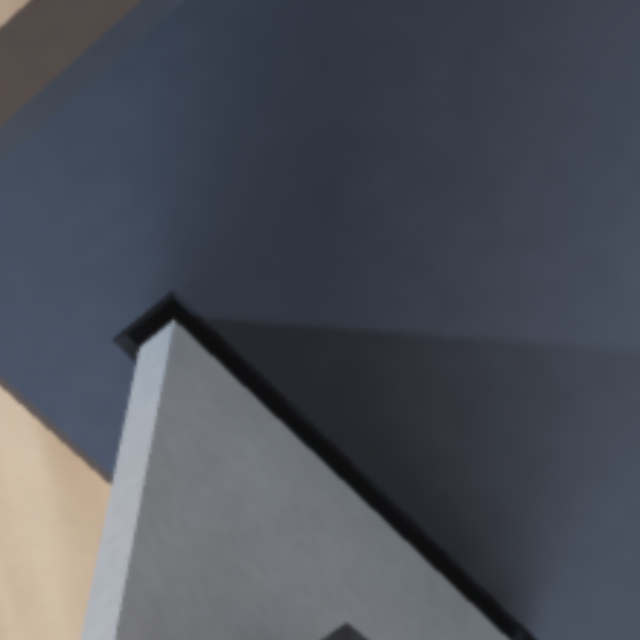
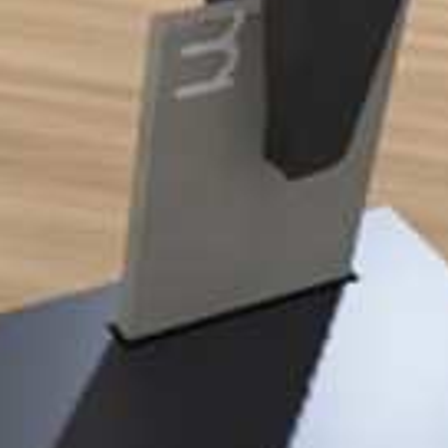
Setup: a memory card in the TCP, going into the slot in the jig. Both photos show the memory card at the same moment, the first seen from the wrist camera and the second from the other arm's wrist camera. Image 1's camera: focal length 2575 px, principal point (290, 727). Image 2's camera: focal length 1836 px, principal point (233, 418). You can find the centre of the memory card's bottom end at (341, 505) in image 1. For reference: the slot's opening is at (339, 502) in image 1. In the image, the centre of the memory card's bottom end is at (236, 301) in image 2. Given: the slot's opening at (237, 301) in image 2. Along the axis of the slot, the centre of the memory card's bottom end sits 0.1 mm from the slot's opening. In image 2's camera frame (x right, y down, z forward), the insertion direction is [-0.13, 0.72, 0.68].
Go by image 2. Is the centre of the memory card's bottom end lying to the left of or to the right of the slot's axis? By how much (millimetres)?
left, 0.1 mm
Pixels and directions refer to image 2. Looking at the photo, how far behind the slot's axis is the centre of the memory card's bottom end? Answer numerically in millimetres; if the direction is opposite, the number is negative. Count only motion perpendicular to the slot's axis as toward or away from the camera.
-0.1
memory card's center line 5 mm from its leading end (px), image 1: (336, 569)
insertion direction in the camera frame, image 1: [0.06, -0.63, 0.78]
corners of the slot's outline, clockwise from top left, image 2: (111, 326), (339, 260), (356, 278), (126, 346)
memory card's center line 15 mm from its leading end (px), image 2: (258, 167)
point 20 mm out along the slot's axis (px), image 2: (267, 120)
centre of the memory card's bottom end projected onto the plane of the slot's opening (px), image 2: (236, 302)
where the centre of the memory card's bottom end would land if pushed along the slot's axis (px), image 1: (341, 503)
